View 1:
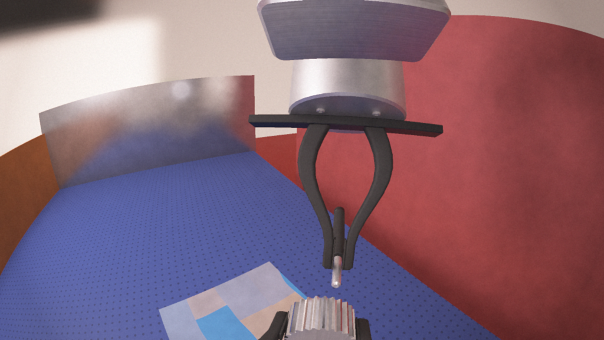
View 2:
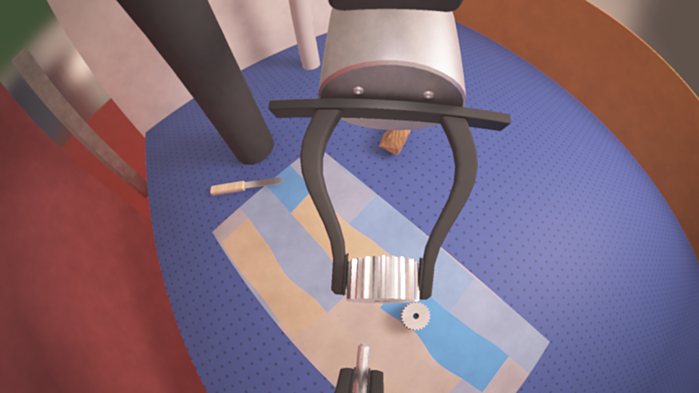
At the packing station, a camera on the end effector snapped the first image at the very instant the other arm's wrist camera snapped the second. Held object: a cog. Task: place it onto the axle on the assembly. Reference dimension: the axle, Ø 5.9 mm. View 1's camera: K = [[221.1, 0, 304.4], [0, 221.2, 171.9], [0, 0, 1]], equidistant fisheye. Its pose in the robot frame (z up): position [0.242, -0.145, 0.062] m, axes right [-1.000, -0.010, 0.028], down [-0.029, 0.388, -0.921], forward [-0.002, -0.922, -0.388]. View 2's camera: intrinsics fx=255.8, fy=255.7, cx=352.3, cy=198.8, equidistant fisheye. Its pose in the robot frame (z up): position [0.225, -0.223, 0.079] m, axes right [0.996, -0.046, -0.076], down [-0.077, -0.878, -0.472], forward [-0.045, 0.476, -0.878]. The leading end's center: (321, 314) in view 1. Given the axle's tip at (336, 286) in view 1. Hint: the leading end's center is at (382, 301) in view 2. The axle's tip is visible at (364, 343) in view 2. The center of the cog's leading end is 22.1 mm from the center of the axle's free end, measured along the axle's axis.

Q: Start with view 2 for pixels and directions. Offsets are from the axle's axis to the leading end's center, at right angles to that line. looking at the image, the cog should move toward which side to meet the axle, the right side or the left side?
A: the left side

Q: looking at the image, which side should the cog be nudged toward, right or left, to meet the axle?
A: left
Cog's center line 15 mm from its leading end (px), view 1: (320, 337)
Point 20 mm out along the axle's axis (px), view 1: (334, 312)
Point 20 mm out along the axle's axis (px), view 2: (368, 304)
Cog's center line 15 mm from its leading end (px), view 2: (382, 271)
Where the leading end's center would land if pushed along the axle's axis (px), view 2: (378, 344)
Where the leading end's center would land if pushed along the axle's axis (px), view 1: (325, 285)

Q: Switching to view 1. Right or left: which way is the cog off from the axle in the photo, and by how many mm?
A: Left, 7 mm

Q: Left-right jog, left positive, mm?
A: -7 mm
